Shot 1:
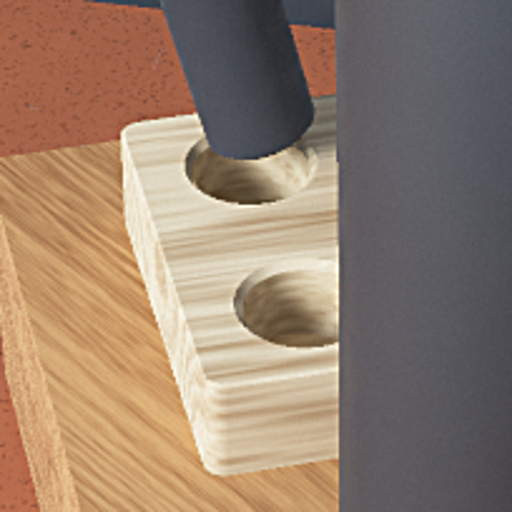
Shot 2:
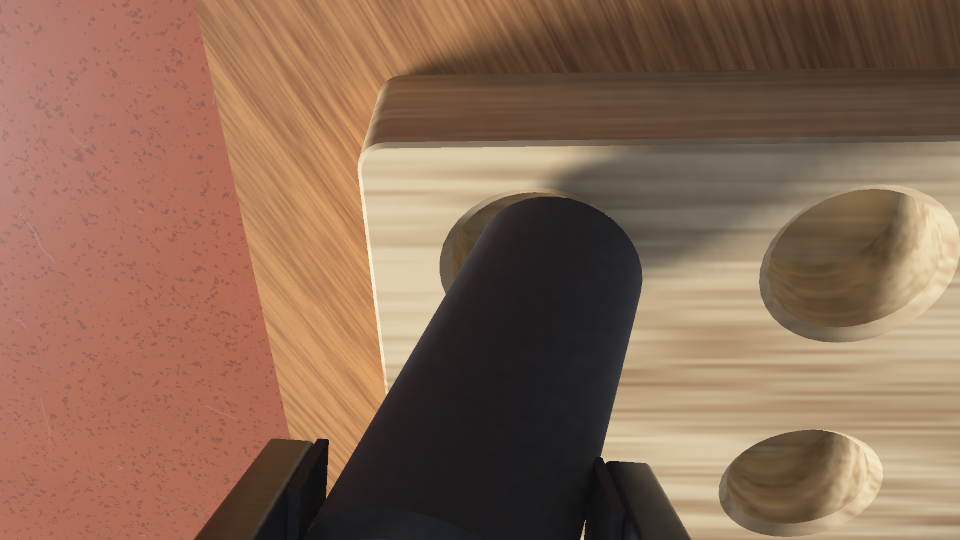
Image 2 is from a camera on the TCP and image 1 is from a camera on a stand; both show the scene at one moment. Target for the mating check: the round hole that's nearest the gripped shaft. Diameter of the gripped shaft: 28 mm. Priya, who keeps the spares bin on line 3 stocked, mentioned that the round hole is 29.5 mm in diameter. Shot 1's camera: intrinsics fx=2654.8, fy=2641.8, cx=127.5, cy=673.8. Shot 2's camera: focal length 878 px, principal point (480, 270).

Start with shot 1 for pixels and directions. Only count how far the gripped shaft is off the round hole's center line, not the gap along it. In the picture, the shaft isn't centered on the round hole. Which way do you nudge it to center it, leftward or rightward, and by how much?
Leftward, 2.8 mm

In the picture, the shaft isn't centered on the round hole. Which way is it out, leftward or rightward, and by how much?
Rightward, 2.8 mm
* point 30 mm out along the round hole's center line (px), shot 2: (537, 387)

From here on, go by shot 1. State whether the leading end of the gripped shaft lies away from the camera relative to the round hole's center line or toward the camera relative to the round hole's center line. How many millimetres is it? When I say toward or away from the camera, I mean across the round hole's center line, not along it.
away, 5.8 mm
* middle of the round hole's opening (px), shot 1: (251, 164)
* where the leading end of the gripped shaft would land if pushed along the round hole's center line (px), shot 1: (262, 150)
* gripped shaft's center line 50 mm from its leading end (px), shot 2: (474, 476)
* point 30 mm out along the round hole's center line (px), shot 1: (250, 62)
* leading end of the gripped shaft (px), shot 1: (262, 130)
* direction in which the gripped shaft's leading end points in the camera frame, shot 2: [0.28, -0.51, 0.82]
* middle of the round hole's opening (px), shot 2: (534, 270)
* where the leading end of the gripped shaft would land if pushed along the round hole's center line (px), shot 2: (557, 246)
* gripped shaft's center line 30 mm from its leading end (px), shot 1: (230, 30)

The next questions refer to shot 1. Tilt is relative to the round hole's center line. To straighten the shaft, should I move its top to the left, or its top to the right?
Top to the right

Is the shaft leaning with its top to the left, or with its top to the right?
Top to the left
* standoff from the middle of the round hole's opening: 6.0 mm
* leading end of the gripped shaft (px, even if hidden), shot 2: (559, 266)
